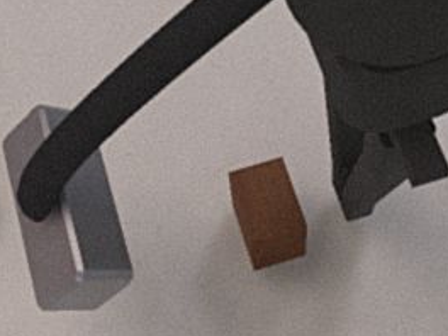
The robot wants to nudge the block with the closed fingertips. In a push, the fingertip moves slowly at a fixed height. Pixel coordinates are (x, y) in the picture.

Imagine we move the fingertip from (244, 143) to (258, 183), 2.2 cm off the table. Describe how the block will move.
It slides along with almost no turn.
